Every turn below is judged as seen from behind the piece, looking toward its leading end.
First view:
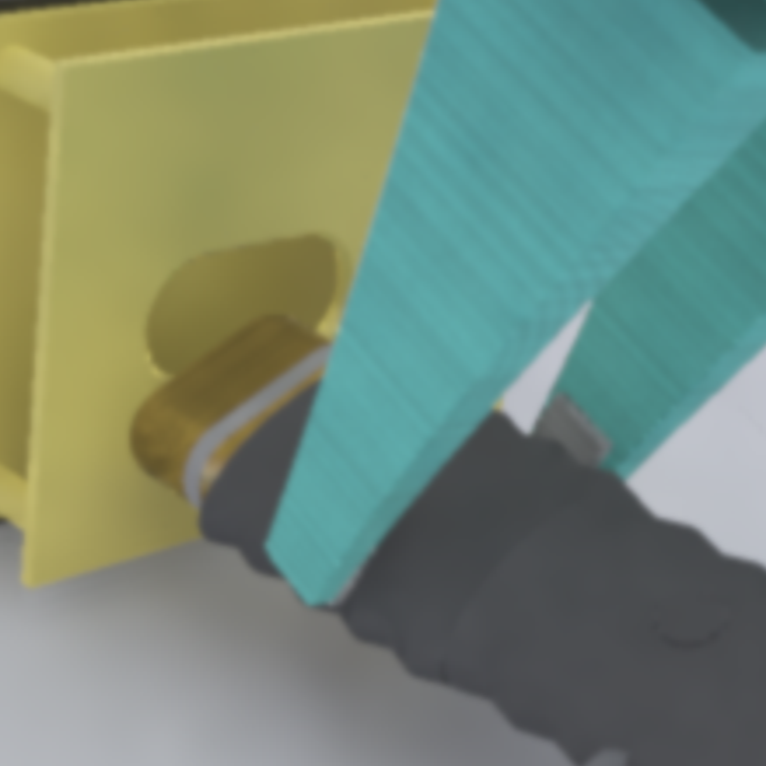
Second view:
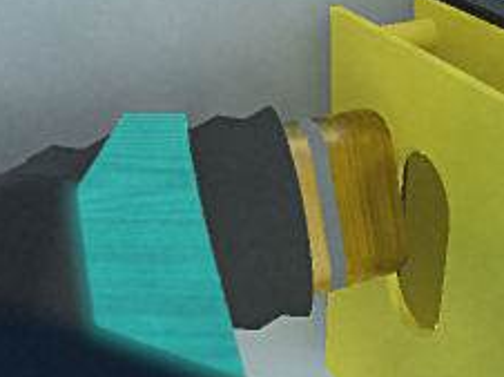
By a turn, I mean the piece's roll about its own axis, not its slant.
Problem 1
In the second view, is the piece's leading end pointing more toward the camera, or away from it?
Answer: Away

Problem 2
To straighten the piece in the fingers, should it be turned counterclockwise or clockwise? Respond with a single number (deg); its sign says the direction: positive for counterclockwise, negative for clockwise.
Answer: -29.9
